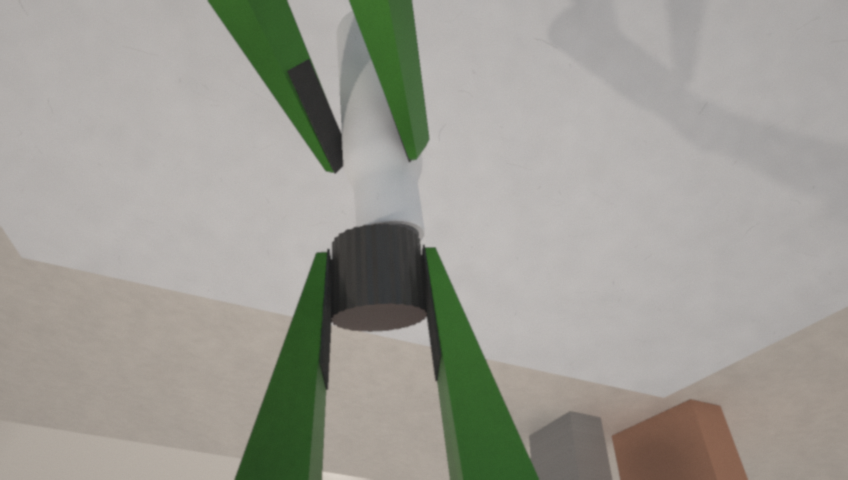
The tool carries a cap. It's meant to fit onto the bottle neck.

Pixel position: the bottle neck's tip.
(391, 237)

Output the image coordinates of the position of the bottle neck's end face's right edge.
(423, 234)

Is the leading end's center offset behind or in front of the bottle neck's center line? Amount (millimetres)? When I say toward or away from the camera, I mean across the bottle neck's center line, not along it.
in front, 5 mm

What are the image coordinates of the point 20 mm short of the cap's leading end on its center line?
(379, 306)

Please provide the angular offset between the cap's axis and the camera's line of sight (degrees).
64°

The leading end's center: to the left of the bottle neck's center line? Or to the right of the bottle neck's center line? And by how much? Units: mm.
left, 5 mm

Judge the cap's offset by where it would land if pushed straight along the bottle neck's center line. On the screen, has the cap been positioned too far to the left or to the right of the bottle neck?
It has been positioned too far to the left.

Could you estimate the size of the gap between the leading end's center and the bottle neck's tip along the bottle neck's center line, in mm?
4 mm

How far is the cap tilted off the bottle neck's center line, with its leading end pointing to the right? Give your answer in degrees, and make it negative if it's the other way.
2

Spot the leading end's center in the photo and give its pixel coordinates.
(376, 244)

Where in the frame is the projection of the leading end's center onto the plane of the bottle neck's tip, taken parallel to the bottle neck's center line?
(375, 232)
